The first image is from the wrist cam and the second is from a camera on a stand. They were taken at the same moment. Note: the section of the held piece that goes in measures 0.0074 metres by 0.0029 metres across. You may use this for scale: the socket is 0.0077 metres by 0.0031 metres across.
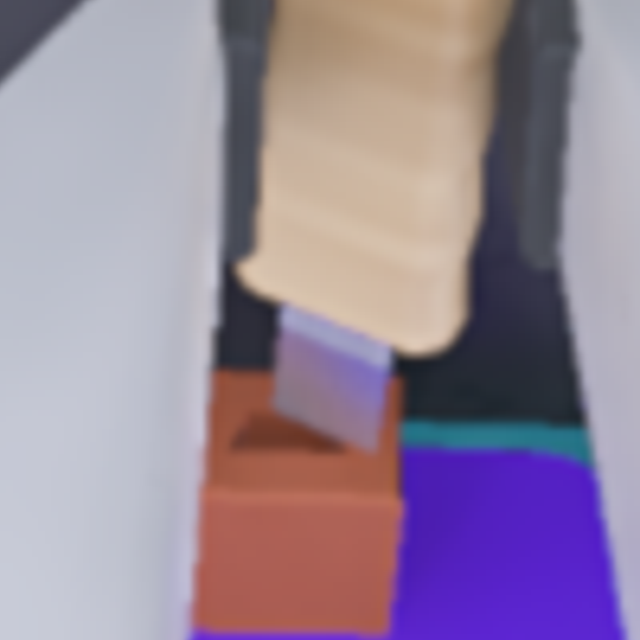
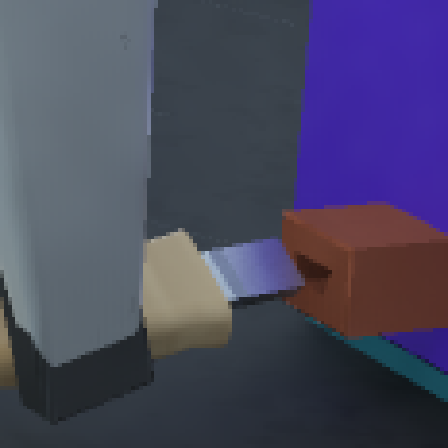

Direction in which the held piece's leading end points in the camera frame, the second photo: [0.86, -0.16, 0.48]

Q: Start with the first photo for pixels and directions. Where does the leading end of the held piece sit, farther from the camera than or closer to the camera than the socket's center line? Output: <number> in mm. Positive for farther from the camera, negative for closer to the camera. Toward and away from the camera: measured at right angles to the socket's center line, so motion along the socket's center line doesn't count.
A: 0

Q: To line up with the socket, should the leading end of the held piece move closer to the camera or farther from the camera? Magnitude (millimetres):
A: 0 mm
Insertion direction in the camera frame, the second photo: [0.84, -0.07, 0.54]
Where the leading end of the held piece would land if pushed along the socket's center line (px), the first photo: x=332, y=429

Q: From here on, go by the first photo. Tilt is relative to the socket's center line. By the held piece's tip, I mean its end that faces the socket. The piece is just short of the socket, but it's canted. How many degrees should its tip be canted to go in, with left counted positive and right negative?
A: -2°

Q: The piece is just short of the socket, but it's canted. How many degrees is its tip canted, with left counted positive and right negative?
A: +2°

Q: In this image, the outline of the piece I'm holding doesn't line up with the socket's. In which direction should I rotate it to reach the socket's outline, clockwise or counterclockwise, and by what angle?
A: Counterclockwise, 27°.

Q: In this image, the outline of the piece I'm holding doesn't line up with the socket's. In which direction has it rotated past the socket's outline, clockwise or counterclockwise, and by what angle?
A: Clockwise, 27°.
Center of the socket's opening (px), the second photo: x=312, y=274
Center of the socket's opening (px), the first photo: x=288, y=431
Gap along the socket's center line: 1 mm
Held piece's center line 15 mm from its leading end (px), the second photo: x=165, y=295
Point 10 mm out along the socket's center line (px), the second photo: x=232, y=282
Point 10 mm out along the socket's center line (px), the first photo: x=296, y=323
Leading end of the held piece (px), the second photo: x=289, y=270

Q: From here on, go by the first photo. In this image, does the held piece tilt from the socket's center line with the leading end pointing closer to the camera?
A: Yes

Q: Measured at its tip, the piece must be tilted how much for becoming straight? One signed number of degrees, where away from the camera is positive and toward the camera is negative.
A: +6°
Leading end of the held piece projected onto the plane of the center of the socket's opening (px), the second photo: x=298, y=269
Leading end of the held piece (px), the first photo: x=333, y=417
